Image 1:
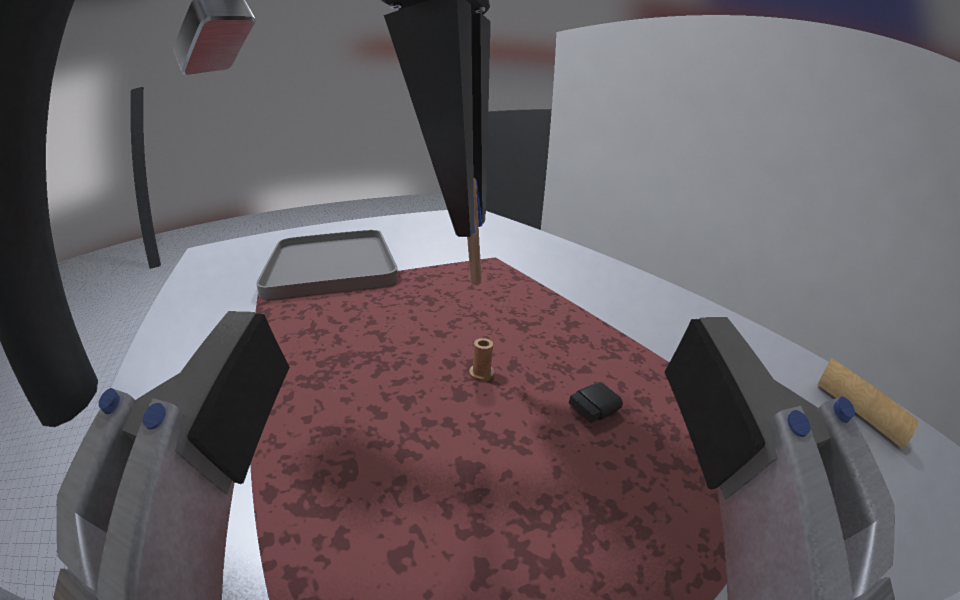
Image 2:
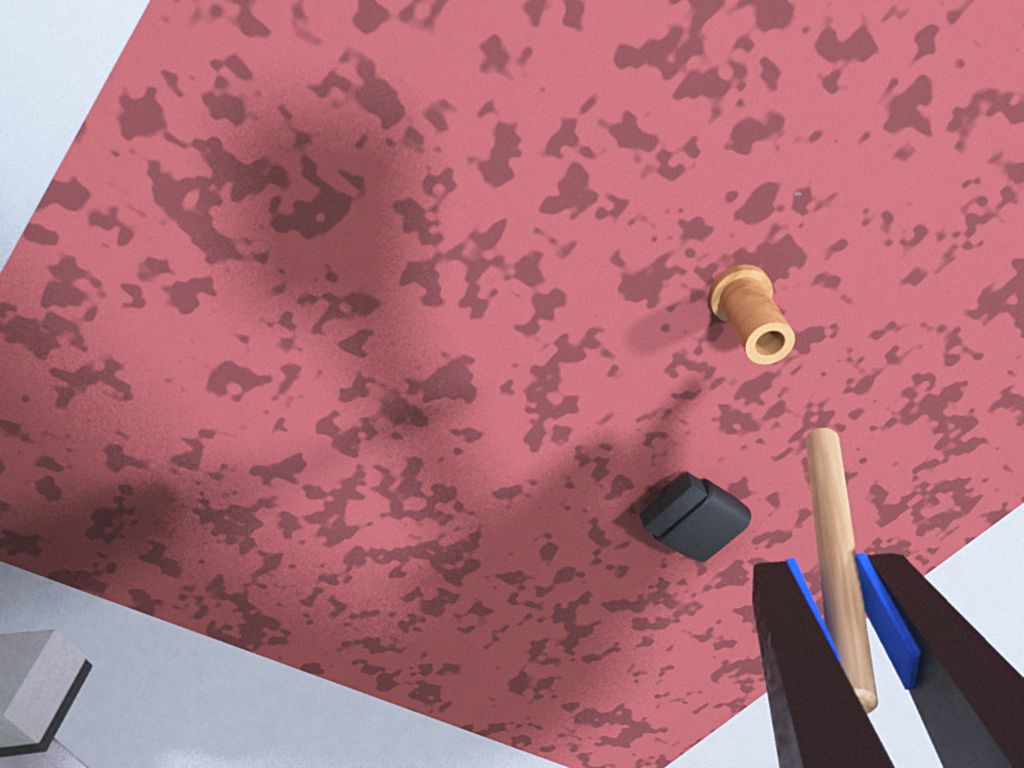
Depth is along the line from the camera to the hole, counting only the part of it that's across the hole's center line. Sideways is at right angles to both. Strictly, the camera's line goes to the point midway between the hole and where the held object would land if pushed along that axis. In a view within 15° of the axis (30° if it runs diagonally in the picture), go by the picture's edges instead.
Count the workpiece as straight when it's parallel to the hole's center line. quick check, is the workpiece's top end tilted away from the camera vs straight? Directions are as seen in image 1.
no
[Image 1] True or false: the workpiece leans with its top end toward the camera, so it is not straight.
True
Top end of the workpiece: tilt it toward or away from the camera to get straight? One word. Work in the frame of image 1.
away
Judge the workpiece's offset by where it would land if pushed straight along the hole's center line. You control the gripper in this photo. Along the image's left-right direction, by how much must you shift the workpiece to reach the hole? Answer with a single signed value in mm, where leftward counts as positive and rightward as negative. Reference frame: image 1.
-6 mm
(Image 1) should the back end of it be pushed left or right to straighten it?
right
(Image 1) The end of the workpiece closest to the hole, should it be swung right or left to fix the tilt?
It should be swung left.
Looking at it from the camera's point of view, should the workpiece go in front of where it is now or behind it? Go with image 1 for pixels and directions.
behind
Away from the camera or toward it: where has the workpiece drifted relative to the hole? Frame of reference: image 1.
Toward it
